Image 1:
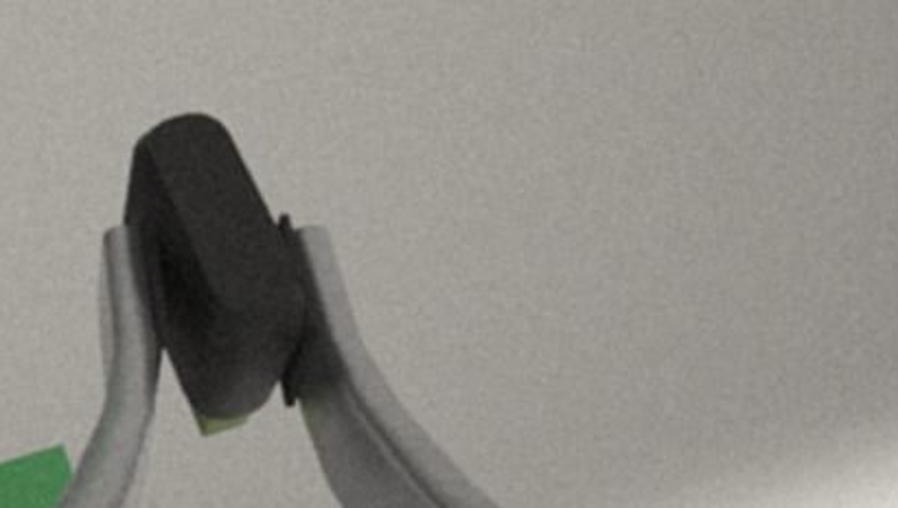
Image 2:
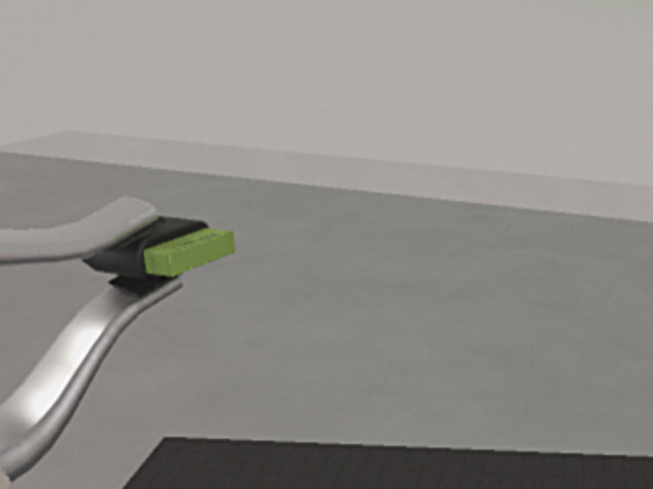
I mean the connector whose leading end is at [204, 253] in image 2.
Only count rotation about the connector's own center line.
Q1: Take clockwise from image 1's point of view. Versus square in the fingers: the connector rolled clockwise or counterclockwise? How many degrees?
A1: 17 deg counterclockwise
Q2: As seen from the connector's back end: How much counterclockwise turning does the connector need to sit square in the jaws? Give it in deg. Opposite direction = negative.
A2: -17
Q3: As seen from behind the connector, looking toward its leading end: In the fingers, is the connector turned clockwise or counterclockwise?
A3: Counterclockwise
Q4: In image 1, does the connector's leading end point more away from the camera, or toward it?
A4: Away
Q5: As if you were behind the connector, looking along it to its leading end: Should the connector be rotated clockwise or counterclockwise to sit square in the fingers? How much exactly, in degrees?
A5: 17 deg clockwise
